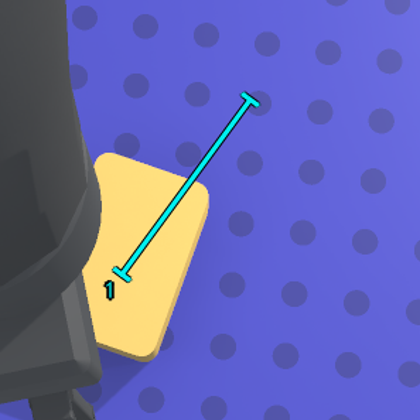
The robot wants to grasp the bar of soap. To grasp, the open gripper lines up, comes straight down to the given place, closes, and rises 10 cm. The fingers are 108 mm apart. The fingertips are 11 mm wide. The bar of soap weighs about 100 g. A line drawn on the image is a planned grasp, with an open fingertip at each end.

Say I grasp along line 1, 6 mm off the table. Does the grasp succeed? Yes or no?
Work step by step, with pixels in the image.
Open fingertips: (121, 274) and (250, 99)
Way in: a finger hits the bar of soap at (108, 263).
Answer: No
